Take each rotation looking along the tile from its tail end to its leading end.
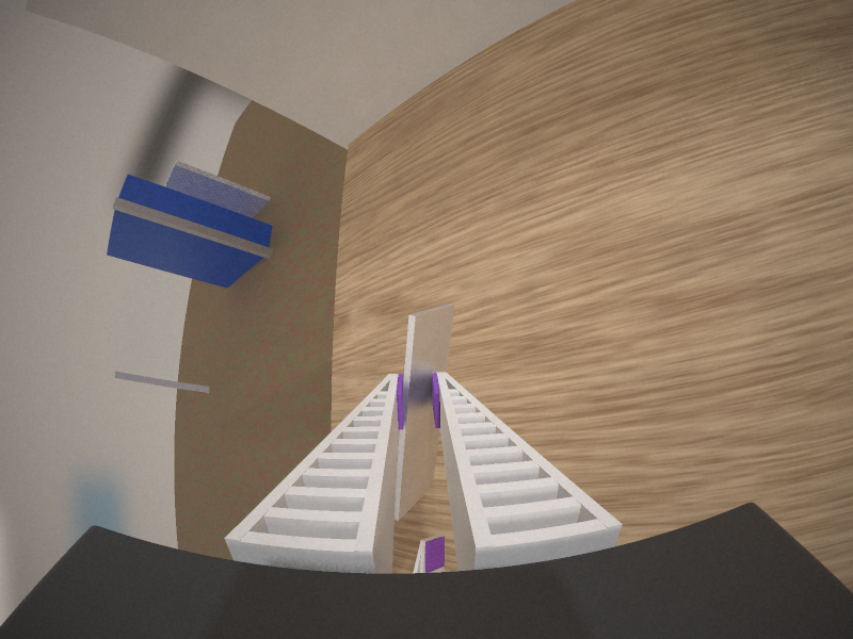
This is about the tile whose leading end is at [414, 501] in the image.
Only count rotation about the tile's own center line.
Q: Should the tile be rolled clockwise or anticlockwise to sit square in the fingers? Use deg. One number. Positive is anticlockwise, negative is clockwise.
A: 31
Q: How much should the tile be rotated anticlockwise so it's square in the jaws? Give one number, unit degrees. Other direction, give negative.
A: 31
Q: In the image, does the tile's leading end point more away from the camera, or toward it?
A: away
